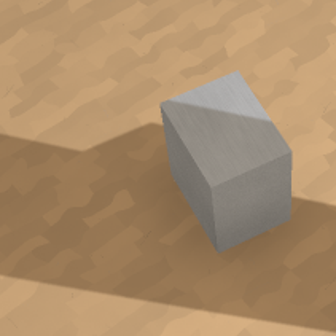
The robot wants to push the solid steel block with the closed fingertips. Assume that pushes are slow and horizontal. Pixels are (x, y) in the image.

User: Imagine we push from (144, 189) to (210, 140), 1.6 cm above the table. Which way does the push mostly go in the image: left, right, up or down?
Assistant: right

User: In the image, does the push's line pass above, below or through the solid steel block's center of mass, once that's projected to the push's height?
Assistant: Above it

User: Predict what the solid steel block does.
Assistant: It slides, and turns clockwise by about 45° (seen from above).
